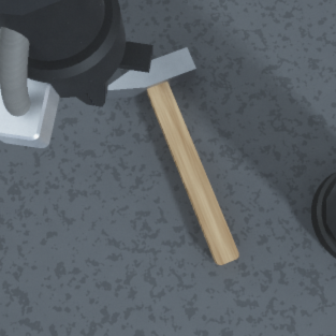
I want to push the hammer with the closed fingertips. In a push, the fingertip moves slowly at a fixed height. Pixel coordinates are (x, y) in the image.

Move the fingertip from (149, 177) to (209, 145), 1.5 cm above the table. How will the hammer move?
It slides, and turns counterclockwise by about 30° (seen from above).
